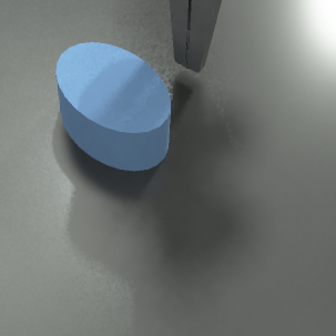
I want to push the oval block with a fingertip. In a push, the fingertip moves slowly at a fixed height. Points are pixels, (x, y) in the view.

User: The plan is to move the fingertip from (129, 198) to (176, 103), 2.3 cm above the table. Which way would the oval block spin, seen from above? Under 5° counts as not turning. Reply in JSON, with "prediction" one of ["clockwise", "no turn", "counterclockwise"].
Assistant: {"prediction": "counterclockwise"}
